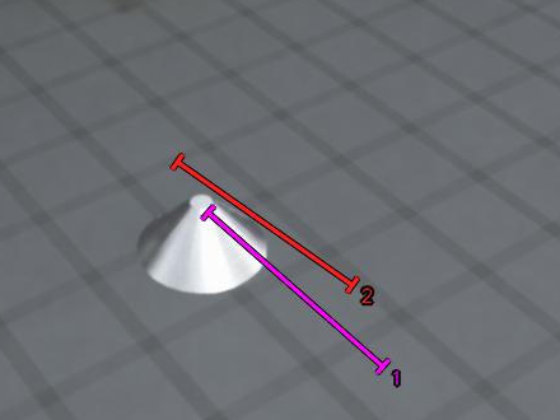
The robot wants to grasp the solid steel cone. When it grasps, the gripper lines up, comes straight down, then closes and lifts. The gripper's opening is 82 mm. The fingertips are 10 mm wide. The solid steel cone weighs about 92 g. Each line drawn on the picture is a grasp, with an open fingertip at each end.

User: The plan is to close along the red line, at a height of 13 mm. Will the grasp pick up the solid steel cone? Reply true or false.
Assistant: false
